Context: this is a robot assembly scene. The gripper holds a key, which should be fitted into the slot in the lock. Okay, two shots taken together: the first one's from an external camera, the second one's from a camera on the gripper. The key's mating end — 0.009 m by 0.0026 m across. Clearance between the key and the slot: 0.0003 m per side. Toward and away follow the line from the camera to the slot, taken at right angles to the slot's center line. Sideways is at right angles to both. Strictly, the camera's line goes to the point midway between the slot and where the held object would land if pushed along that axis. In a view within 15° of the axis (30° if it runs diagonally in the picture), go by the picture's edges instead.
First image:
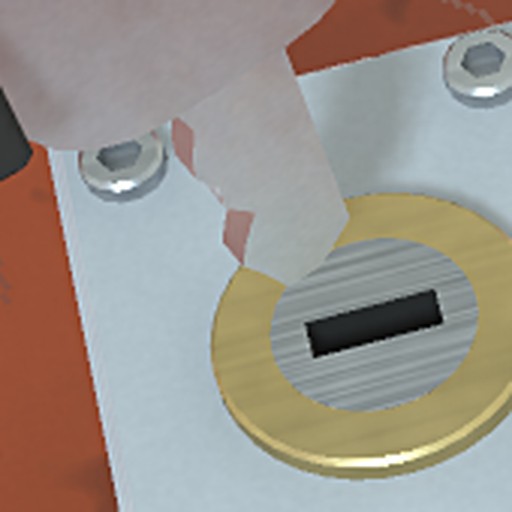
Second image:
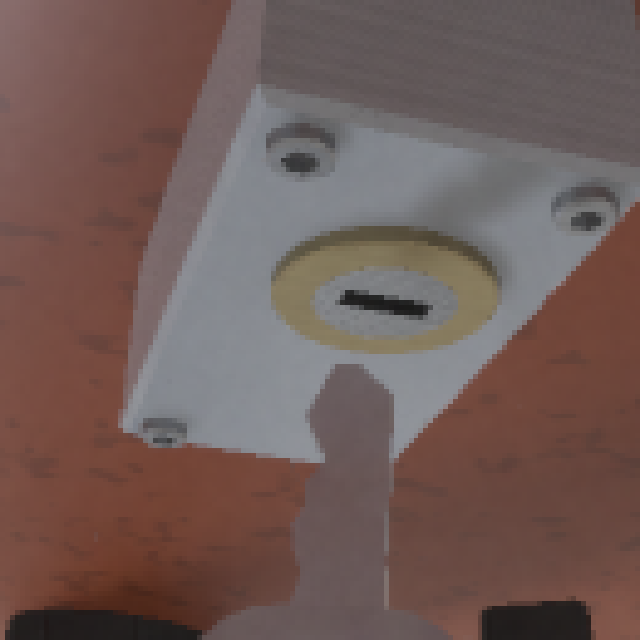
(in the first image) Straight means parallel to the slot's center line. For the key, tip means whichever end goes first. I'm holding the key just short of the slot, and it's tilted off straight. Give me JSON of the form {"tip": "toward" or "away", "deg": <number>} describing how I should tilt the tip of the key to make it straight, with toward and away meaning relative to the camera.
{"tip": "toward", "deg": 2}
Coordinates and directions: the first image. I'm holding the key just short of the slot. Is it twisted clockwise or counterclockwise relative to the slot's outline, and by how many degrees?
Counterclockwise, 22 degrees.
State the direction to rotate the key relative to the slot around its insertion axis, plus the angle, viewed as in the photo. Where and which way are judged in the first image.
clockwise, 22°
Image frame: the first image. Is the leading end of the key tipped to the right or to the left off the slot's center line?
right
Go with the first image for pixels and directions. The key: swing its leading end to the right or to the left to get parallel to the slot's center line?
left
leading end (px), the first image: (295, 263)
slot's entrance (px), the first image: (374, 323)
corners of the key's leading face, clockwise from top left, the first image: (268, 262), (300, 241), (321, 265), (289, 286)
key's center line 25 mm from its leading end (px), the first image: (209, 59)
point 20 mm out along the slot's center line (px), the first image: (319, 159)
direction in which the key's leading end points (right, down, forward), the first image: [0.04, 0.49, 0.87]
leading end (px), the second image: (348, 370)
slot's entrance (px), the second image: (385, 304)
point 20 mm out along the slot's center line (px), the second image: (384, 485)
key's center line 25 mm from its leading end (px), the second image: (334, 618)
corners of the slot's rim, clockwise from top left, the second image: (345, 289), (434, 304), (423, 318), (336, 303)
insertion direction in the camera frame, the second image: [-0.01, -0.77, 0.64]
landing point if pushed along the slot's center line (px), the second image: (350, 295)
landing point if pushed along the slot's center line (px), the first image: (319, 331)
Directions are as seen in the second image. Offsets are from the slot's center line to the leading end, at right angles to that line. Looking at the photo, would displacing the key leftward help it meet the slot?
No
